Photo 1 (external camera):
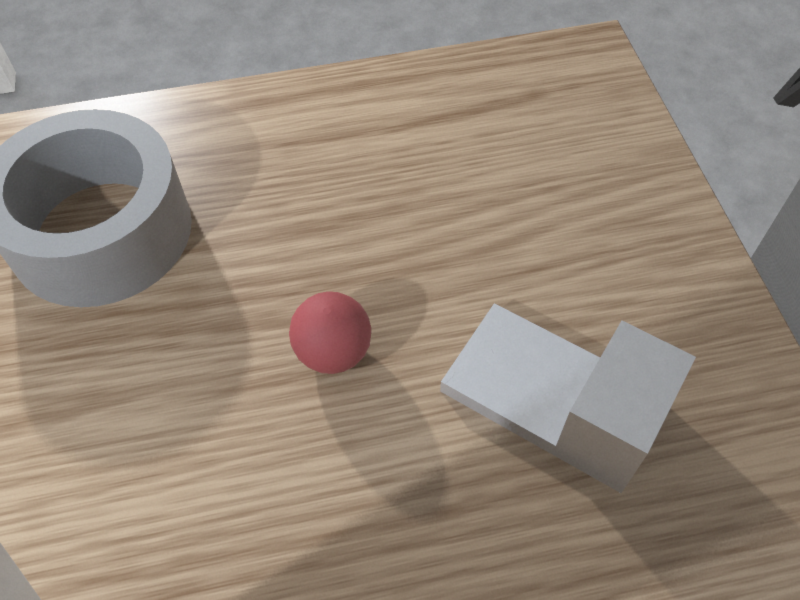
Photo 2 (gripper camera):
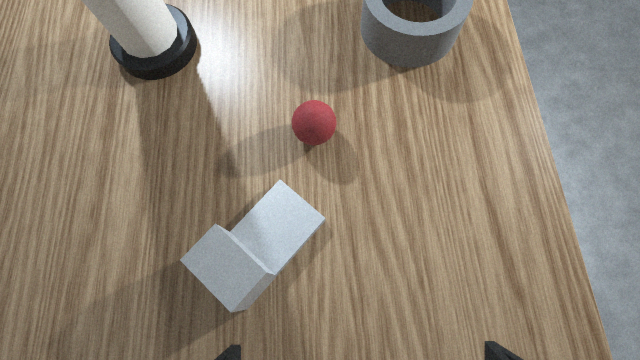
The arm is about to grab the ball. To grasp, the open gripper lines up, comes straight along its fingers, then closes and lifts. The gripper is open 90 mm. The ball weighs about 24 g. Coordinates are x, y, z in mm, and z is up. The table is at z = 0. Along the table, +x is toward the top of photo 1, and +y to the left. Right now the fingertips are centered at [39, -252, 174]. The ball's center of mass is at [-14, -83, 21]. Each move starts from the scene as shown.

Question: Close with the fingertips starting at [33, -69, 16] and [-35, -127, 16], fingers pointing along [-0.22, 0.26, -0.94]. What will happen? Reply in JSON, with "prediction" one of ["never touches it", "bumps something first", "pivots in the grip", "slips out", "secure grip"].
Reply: {"prediction": "slips out"}

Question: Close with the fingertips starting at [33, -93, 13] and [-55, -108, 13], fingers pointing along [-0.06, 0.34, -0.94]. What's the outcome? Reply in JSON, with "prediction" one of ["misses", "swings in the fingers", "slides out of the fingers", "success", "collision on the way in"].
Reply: {"prediction": "slides out of the fingers"}

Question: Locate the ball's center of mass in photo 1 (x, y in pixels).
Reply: [330, 332]

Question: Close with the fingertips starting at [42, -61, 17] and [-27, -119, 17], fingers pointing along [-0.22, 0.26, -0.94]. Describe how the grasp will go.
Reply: A finger catches its edge, and pushes it aside.

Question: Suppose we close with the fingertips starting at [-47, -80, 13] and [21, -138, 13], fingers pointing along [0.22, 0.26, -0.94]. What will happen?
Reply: A finger catches its edge, and pushes it aside.

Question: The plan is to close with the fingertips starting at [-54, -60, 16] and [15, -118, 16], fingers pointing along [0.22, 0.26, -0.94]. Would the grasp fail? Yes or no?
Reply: No

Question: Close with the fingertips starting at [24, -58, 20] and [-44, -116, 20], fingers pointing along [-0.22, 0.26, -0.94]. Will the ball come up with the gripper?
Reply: Yes

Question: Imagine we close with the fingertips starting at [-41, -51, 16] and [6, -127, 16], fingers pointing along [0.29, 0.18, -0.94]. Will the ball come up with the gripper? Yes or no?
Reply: Yes

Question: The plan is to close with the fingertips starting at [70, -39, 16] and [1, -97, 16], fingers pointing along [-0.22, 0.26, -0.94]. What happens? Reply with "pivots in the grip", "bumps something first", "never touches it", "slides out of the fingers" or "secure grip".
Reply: bumps something first

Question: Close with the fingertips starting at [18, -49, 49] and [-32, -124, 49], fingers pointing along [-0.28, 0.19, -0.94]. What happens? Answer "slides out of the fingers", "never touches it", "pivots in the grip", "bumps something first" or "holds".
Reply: never touches it
